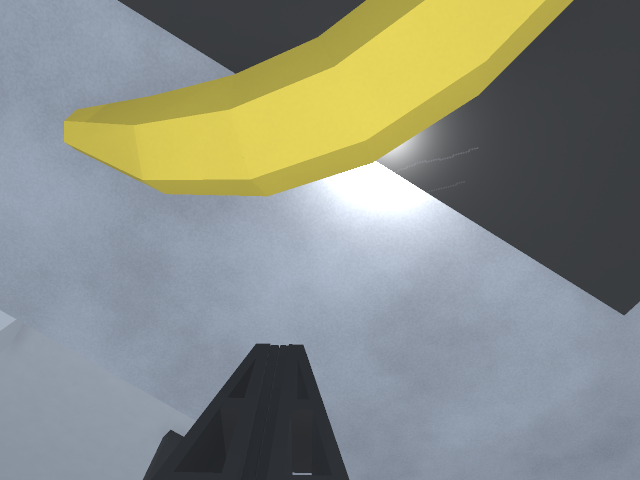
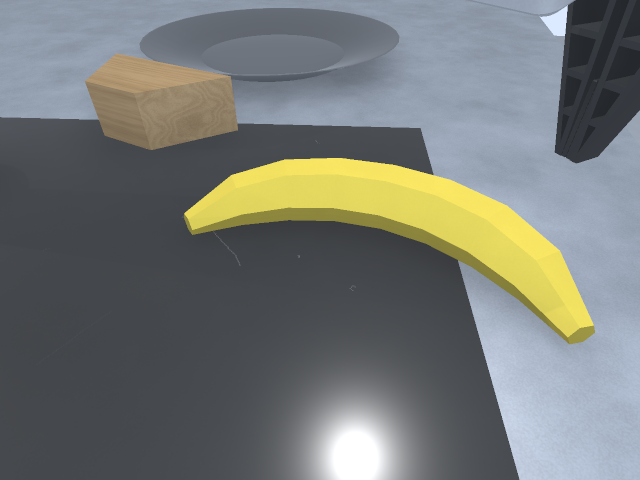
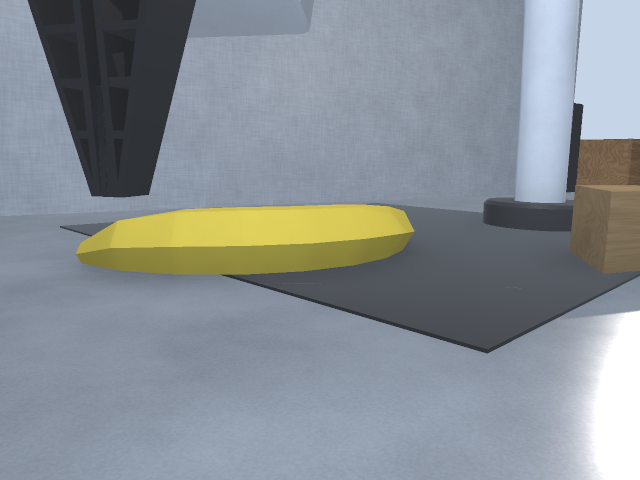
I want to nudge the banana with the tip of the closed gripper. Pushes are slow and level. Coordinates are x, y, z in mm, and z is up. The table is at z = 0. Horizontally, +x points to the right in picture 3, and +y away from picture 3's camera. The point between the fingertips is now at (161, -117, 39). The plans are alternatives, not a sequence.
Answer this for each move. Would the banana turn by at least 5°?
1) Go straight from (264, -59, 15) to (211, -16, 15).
Yes
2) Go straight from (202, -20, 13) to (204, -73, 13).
Yes
